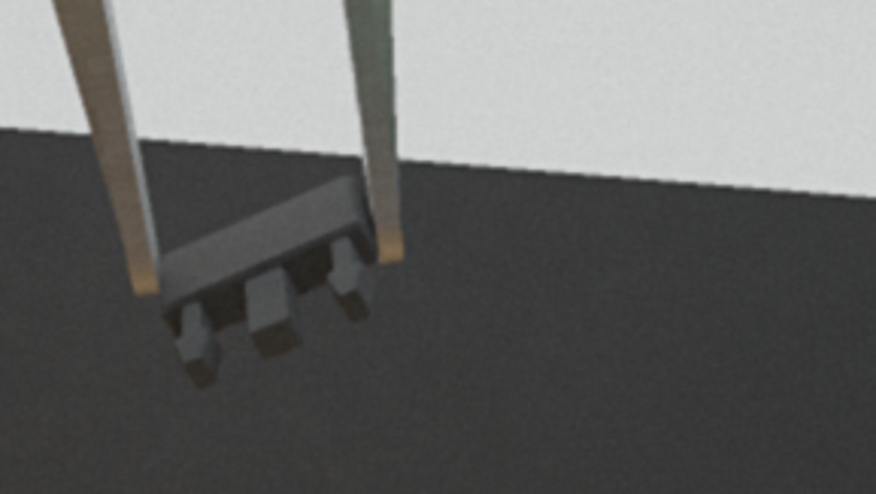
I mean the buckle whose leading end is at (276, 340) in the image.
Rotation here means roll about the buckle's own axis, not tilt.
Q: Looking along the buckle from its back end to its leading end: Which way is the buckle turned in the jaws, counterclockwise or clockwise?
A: Clockwise
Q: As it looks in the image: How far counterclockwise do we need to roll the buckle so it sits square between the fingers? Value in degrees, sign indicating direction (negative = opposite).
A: -17
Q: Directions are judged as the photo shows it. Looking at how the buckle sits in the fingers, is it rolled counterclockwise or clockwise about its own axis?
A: Counterclockwise
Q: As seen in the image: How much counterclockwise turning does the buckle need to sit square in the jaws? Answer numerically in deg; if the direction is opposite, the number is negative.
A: -17
